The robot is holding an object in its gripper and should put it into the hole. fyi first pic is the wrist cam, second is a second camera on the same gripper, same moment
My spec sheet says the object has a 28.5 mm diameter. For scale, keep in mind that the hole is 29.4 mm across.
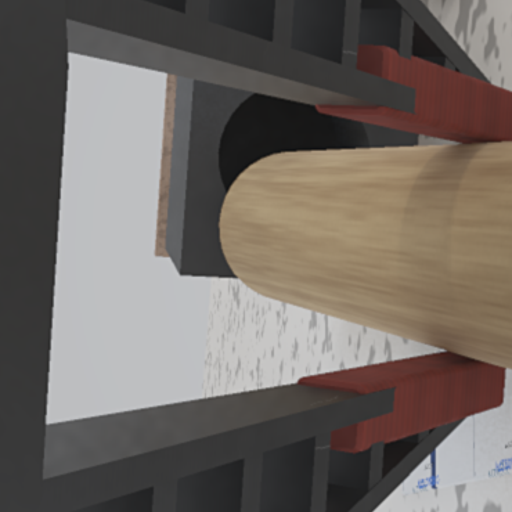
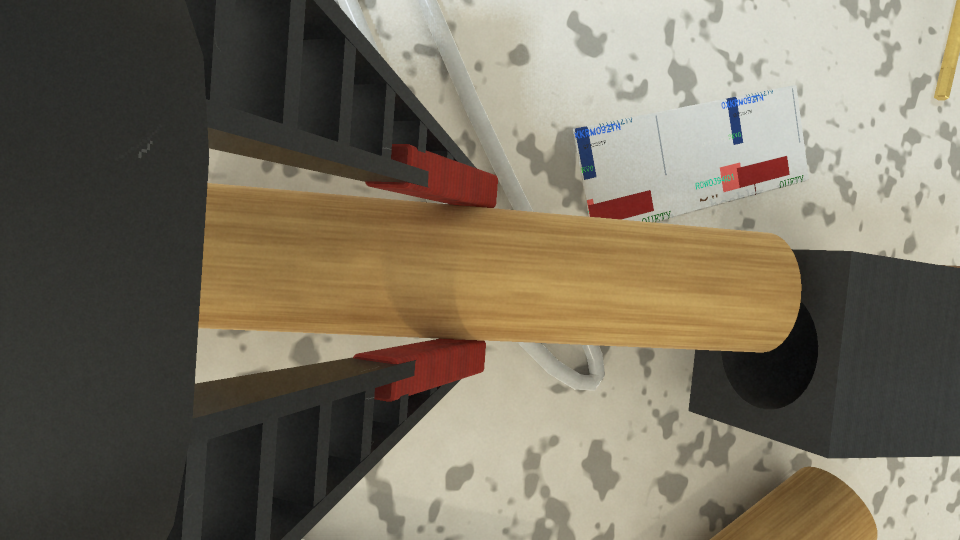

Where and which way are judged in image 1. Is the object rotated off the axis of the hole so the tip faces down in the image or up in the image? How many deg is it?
down, 1.3°

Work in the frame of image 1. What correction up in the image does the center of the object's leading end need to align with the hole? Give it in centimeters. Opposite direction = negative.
1.3

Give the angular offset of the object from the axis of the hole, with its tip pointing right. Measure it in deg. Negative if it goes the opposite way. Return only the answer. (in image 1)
-11.1
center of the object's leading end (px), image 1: (293, 227)
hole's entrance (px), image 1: (296, 159)
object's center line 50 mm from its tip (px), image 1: (407, 240)
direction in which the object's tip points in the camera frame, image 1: [-0.50, -0.05, 0.86]
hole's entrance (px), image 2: (765, 347)
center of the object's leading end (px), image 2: (760, 292)
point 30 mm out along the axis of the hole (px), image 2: (666, 340)
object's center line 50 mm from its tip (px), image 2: (562, 279)
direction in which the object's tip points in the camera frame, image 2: [0.97, 0.07, 0.24]
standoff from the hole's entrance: 0.4 cm
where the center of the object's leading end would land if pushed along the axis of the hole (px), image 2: (772, 293)
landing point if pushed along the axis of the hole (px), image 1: (290, 225)

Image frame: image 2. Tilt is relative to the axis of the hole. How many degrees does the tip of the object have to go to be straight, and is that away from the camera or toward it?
11.0°, away from the camera
